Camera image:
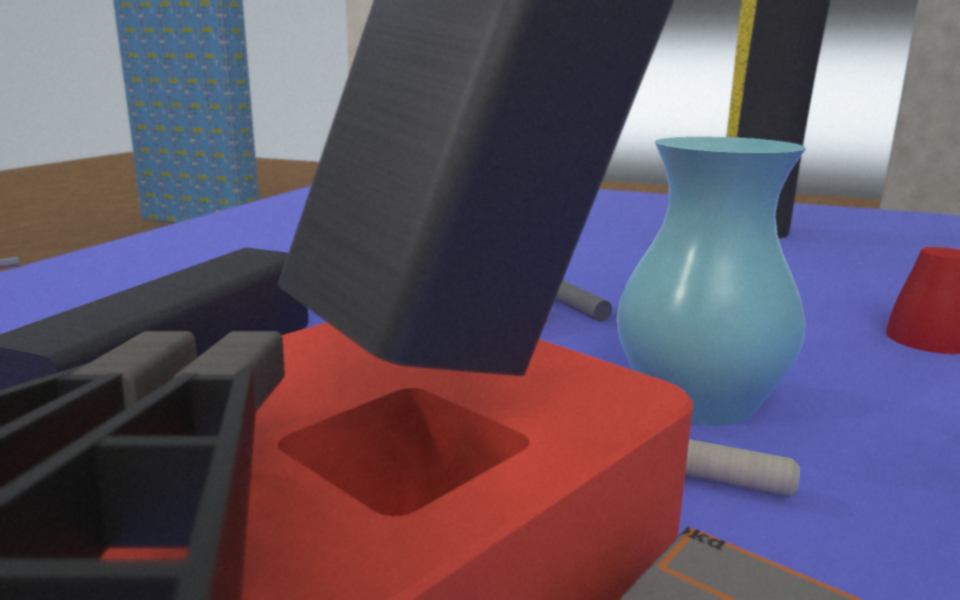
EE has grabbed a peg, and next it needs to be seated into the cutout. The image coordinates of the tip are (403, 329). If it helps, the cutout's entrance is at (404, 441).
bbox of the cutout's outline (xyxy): [268, 384, 539, 523]
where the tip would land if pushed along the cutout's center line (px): (405, 444)
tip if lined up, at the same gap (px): (402, 326)

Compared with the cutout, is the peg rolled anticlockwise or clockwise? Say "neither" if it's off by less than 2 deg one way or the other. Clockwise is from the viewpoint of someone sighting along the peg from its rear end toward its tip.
clockwise

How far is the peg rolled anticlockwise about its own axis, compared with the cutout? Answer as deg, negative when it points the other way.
-4

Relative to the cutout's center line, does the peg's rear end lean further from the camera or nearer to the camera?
further

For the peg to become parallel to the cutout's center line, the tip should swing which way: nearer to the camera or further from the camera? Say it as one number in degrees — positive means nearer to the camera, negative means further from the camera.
-6

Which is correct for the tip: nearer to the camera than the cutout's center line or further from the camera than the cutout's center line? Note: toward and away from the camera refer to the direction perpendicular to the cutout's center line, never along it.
nearer

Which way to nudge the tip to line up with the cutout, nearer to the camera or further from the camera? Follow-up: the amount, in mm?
further, 1.1 mm

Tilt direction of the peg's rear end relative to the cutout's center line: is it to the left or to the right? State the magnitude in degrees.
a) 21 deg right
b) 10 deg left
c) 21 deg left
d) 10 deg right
a
